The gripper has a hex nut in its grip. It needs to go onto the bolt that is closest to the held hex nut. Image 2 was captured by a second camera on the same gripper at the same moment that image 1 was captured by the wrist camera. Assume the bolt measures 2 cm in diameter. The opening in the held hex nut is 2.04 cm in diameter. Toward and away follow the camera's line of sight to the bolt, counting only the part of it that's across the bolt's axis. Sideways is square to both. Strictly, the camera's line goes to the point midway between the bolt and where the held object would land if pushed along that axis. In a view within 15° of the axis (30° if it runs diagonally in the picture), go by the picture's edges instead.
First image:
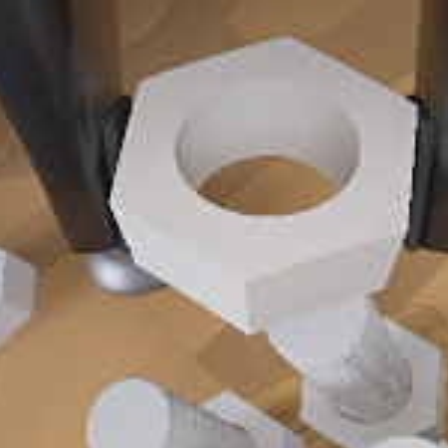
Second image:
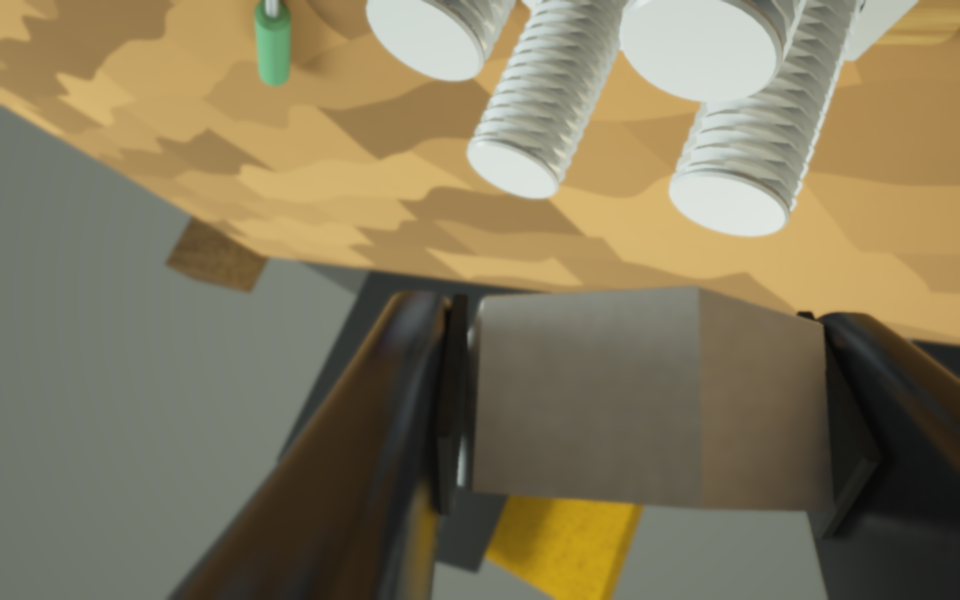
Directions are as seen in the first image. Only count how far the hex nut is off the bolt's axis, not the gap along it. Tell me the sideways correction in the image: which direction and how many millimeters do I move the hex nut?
Left, 4 mm
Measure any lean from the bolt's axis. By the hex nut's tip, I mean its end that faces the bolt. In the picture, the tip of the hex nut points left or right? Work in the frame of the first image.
left
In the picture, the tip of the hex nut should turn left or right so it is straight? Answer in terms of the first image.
right
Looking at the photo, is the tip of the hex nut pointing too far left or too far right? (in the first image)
It's pointing too far left.
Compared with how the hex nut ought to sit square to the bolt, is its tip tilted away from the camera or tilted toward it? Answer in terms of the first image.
Away from the camera
